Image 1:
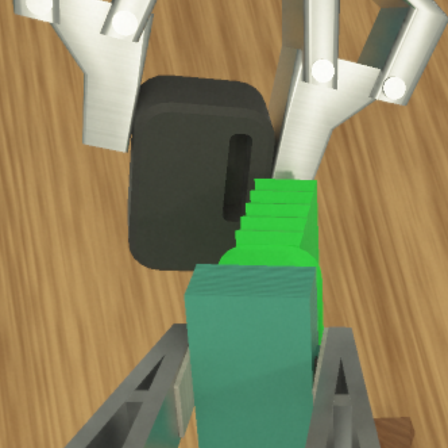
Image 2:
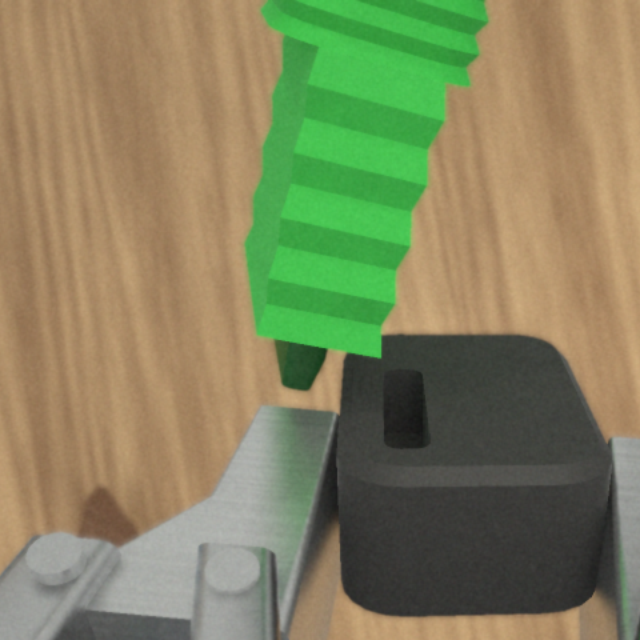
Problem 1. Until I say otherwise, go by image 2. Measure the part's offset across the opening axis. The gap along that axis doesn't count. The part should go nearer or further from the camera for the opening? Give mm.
Nearer, 10.0 mm.

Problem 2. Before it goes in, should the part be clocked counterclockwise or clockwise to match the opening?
clockwise

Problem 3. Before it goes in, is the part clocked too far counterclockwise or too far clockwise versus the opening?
counterclockwise

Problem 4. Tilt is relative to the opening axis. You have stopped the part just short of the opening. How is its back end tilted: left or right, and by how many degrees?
Right, 15°

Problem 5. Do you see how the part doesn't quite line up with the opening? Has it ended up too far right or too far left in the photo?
It's ended up too far left.
